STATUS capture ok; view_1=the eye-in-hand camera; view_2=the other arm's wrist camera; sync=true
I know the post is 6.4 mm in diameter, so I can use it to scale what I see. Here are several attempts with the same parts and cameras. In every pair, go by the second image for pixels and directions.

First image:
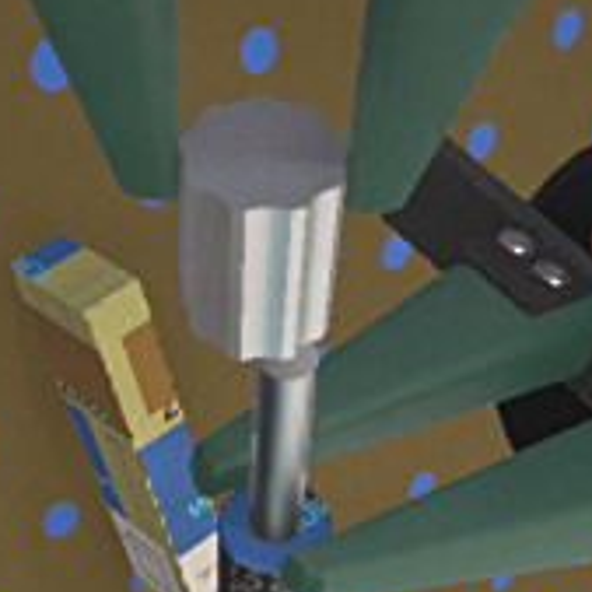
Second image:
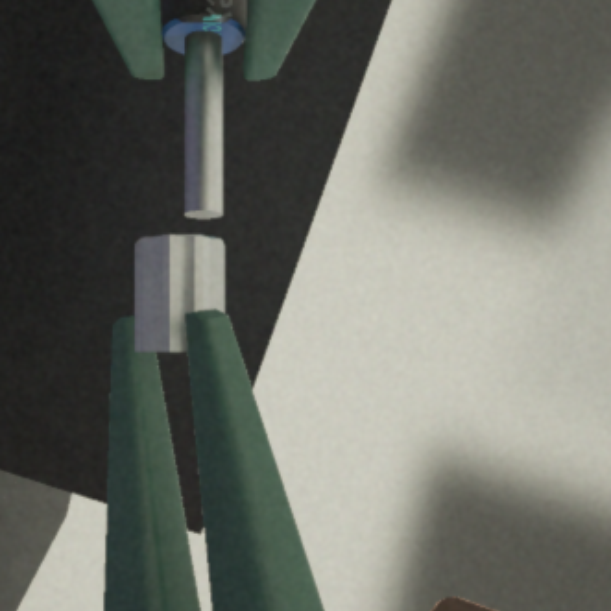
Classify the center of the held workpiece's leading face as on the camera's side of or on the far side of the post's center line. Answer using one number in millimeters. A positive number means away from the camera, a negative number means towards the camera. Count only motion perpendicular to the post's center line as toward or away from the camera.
1

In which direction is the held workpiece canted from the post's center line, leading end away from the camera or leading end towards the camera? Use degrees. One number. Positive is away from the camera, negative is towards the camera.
0

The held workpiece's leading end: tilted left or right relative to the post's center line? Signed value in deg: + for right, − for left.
0
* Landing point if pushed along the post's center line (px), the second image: [180, 215]

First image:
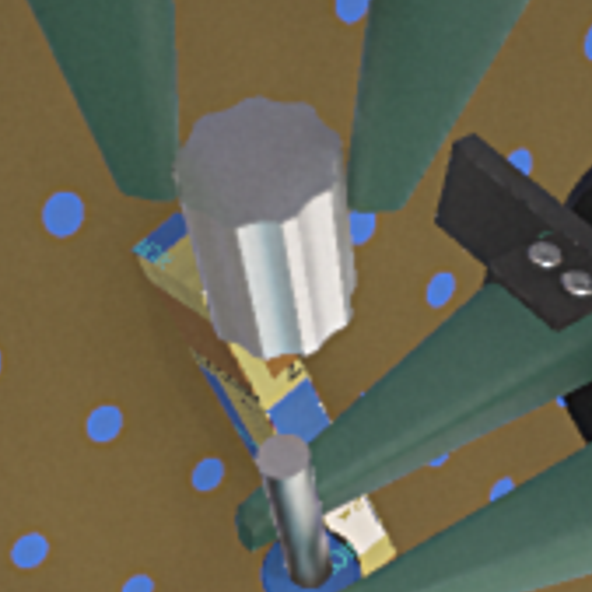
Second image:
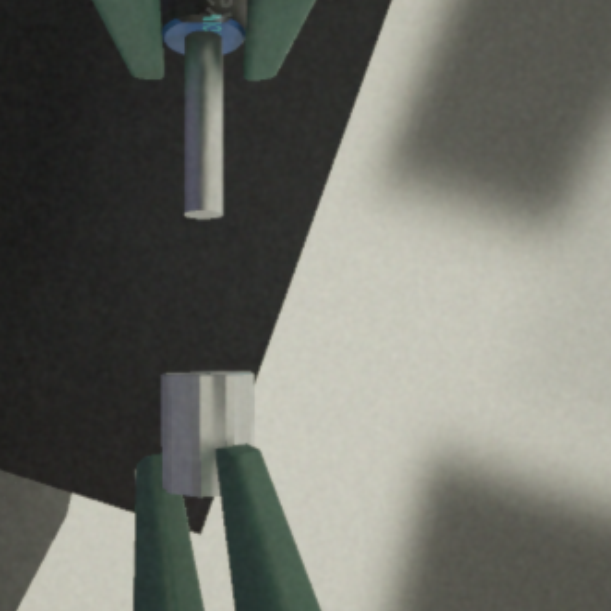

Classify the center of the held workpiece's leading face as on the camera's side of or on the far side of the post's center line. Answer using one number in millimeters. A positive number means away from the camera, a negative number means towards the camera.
-4

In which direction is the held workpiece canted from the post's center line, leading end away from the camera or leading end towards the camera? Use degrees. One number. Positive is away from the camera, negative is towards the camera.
0

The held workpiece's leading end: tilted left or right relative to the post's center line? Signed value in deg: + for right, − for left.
0
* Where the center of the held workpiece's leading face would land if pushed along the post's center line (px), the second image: [208, 209]

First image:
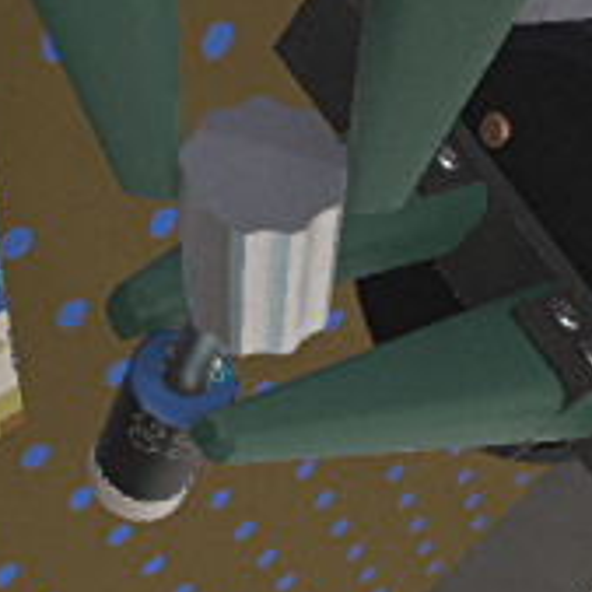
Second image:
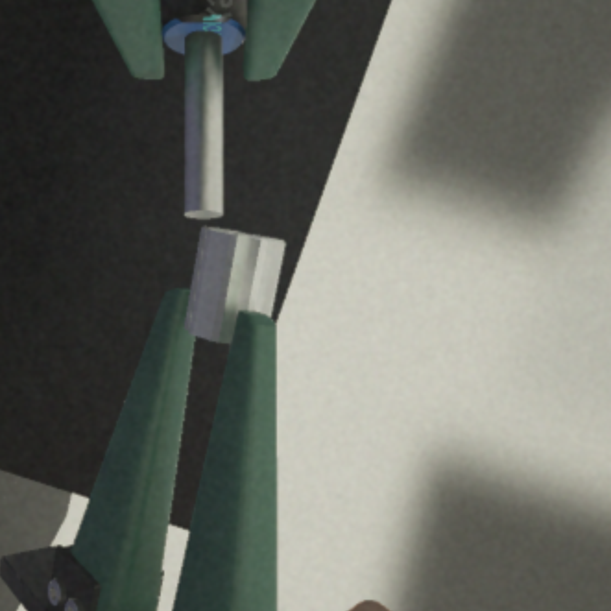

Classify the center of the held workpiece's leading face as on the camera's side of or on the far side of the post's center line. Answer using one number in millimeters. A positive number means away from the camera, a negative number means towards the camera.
6

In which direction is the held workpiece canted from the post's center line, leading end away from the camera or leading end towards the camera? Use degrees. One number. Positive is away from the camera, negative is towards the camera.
-12

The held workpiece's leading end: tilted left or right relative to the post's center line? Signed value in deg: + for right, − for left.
10
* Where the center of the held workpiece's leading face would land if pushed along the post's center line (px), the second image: [244, 221]

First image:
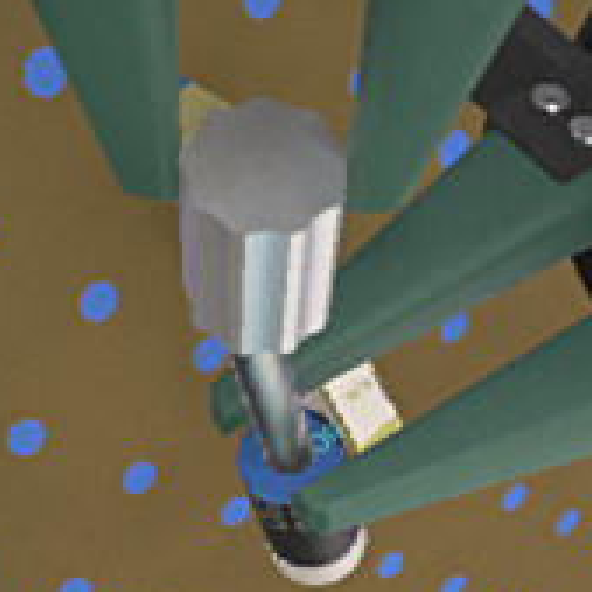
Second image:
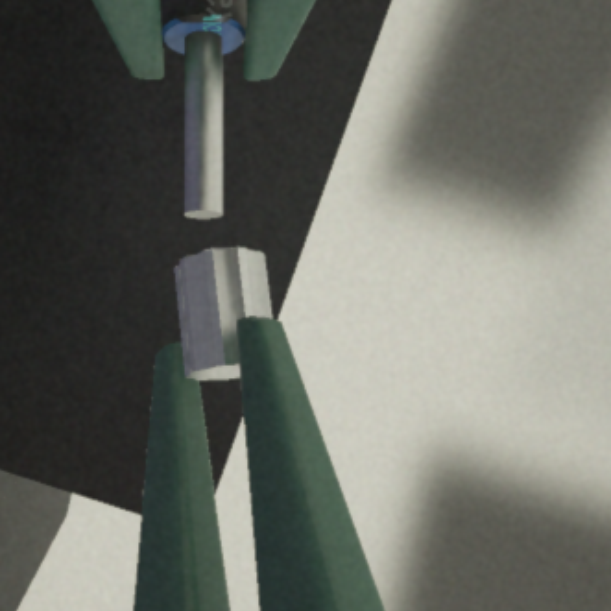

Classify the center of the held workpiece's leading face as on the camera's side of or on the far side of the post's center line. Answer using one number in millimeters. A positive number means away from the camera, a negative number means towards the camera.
-1

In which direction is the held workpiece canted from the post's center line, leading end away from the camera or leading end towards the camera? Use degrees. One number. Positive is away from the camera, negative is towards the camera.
10

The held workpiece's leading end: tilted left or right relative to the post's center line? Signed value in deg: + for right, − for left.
-6
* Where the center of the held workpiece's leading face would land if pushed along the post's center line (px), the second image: [220, 213]
